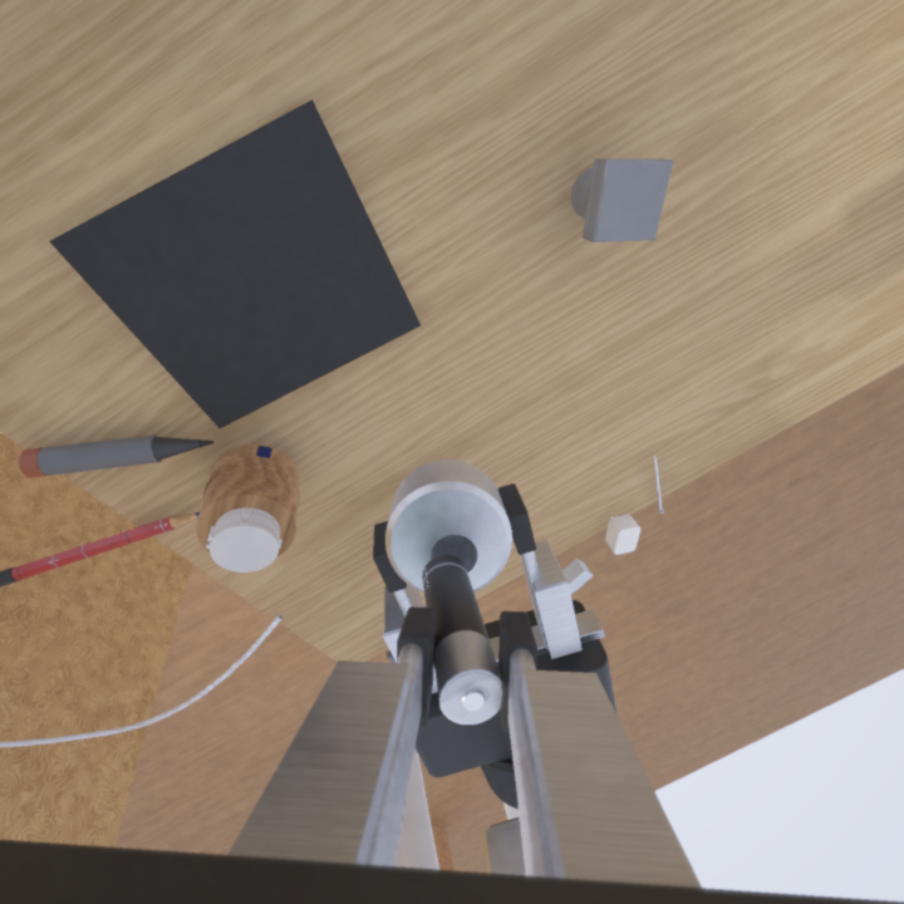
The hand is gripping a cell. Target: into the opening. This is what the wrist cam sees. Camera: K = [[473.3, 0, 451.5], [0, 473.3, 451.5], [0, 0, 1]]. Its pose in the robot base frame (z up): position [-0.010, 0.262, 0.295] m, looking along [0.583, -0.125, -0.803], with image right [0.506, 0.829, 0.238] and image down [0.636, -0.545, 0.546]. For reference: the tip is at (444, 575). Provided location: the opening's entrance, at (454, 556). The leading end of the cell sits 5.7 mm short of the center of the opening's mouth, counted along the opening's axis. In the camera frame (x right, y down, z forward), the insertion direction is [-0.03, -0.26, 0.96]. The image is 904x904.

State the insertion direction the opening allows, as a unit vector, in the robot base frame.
[0.38, 0.00, -0.93]

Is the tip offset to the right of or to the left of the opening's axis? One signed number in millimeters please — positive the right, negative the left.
-4.3

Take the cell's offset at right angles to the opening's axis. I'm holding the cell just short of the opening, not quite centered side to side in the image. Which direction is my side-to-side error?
Leftward.

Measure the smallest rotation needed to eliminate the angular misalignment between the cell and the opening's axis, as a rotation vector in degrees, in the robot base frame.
[4, -4, 2]

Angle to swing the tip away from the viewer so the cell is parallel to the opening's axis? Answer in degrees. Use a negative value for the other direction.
0.6

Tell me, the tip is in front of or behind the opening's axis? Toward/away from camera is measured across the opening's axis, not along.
Behind

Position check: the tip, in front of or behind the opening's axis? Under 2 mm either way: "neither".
Behind

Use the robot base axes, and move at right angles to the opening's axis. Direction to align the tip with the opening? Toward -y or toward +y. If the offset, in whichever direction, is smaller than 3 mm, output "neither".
+y

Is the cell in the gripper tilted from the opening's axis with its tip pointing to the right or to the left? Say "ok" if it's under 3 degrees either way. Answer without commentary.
Left

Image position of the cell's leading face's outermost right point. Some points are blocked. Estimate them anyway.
(466, 572)

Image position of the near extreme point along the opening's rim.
(453, 534)

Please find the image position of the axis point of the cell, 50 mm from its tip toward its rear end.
(464, 660)

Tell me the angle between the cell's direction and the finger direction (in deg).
16.1 degrees

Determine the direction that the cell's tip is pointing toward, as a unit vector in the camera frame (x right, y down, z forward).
[-0.13, -0.27, 0.95]

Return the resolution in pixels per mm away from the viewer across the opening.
2.2

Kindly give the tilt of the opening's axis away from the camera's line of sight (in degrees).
27.8 degrees

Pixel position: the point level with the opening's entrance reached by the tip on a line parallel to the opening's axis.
(444, 567)
